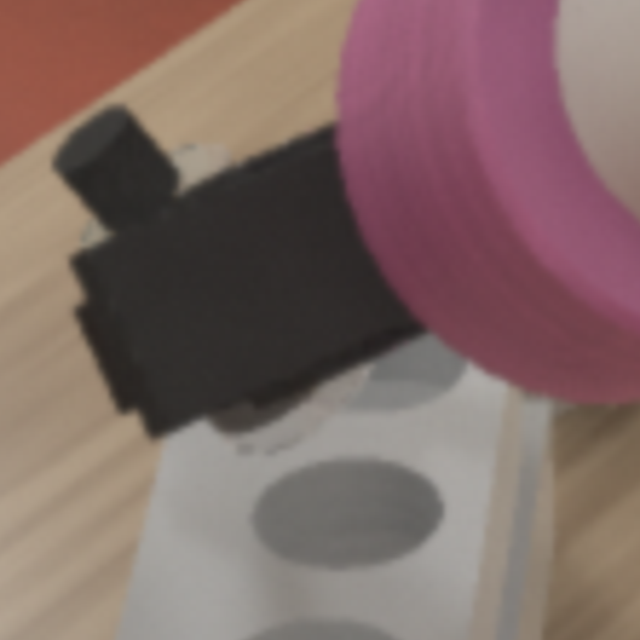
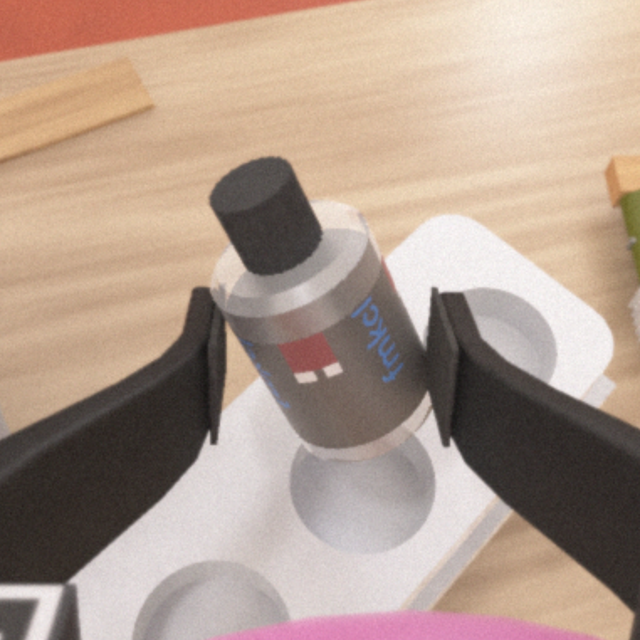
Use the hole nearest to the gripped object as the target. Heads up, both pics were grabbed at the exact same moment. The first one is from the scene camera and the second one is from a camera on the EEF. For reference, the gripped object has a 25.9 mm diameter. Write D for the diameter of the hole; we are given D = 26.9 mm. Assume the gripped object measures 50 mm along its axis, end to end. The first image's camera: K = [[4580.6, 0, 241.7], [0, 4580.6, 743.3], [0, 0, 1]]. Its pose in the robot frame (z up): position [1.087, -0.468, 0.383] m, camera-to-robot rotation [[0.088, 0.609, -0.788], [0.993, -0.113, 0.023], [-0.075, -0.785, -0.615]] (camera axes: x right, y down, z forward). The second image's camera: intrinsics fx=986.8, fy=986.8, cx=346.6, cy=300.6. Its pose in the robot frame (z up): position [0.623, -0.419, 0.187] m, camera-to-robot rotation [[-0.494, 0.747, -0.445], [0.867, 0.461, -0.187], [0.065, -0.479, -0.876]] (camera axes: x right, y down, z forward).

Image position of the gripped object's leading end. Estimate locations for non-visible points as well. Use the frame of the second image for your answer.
(369, 409)
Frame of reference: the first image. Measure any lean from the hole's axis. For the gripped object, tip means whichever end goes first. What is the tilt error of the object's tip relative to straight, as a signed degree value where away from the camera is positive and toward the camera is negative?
-4°
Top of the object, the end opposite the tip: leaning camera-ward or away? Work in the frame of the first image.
Away
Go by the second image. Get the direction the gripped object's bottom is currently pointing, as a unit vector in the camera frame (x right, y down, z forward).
[0.36, 0.71, 0.60]
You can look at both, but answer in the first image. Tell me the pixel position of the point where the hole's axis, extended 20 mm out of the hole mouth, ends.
(338, 393)
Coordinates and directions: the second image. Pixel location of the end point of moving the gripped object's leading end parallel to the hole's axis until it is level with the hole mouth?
(362, 442)
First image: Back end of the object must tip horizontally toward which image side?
Right
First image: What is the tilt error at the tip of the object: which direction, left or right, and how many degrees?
Right, 32°
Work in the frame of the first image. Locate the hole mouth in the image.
(347, 512)
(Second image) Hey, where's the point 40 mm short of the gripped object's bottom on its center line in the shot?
(276, 234)
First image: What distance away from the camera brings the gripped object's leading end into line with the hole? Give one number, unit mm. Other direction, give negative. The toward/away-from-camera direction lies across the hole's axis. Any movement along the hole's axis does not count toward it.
-6.3
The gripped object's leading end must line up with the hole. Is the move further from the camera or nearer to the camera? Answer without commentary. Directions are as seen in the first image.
nearer
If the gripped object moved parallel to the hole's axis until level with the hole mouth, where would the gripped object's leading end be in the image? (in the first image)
(316, 489)
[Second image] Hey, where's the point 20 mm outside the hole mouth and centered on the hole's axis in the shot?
(372, 442)
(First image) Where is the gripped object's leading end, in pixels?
(308, 395)
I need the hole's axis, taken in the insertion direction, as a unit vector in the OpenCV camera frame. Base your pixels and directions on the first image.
[0.08, 0.78, 0.62]
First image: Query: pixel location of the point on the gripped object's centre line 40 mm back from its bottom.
(133, 189)
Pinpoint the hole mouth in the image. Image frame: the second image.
(362, 481)
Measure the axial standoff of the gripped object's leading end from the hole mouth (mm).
15.9 mm
